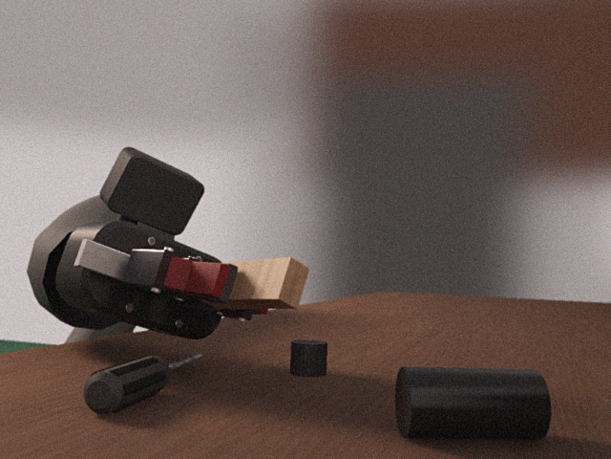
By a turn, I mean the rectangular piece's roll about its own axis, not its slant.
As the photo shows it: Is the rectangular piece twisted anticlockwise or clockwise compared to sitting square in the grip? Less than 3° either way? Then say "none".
clockwise
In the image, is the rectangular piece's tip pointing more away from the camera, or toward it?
toward
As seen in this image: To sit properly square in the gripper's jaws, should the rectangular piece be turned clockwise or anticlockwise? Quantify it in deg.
6° anticlockwise
